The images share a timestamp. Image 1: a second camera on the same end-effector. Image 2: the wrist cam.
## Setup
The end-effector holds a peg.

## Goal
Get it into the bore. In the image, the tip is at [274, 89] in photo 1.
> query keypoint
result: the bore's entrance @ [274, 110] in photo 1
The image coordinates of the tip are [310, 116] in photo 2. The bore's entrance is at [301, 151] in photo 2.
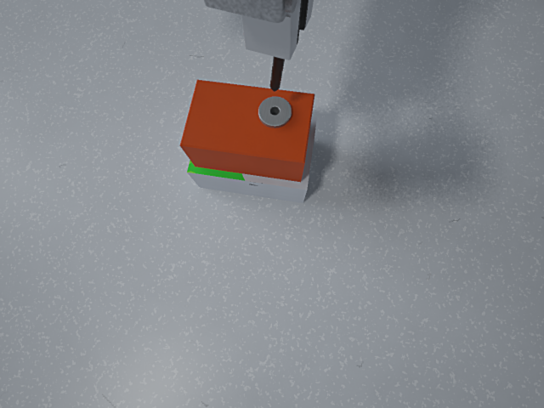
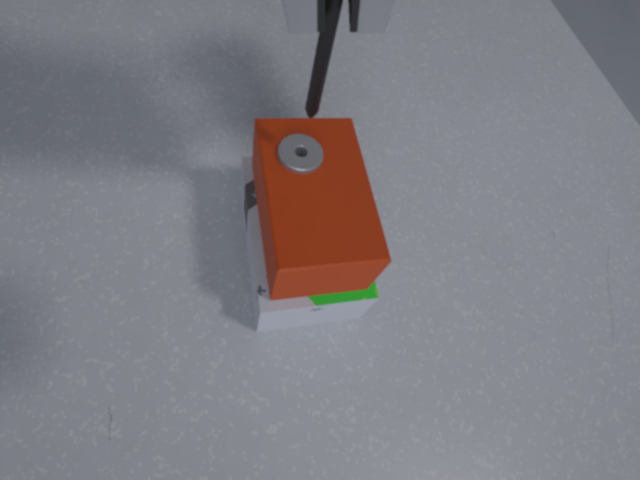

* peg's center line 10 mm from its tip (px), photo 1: [276, 75]
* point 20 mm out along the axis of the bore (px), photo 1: [274, 84]
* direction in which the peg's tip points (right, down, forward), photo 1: [-0.06, 0.22, 0.97]
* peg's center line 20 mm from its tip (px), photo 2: [322, 58]
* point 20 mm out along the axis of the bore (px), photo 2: [310, 110]
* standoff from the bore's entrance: 17 mm
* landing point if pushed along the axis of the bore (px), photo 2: [302, 150]
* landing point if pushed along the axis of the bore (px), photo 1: [274, 111]

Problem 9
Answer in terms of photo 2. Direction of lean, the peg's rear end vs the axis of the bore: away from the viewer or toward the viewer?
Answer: away

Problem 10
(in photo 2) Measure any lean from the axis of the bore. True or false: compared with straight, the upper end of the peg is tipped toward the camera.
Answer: False

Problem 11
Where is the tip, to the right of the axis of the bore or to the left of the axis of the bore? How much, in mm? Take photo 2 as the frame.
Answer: 0 mm

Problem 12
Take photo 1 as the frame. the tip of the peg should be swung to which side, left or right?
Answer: right

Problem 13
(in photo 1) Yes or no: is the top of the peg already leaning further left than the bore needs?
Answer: no
